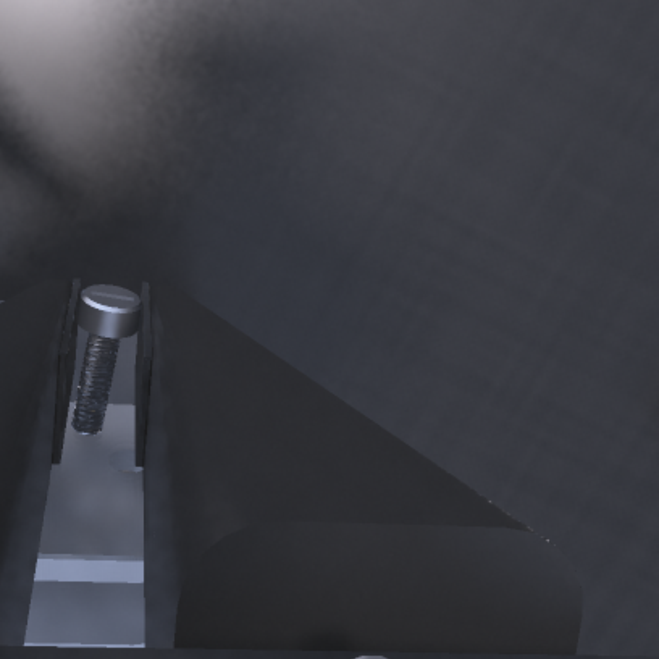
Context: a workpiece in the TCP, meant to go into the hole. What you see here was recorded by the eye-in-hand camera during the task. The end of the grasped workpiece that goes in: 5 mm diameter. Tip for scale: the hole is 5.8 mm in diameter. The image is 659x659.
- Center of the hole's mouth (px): (127, 461)
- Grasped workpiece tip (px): (86, 427)
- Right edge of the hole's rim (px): (147, 462)
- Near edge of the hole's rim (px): (127, 473)
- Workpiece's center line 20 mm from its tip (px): (110, 303)
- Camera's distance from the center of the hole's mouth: 12.9 cm
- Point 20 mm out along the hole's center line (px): (137, 332)
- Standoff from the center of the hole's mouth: 2.0 mm
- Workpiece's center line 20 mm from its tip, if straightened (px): (95, 302)
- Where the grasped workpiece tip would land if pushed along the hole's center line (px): (85, 439)

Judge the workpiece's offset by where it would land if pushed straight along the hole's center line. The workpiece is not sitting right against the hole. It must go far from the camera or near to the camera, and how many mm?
Near to the camera, by 5.3 mm.

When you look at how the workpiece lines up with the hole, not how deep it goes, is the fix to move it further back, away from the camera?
No

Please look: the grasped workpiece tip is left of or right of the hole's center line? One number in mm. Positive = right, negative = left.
-6.5

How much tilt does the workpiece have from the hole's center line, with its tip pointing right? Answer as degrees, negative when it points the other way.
-7
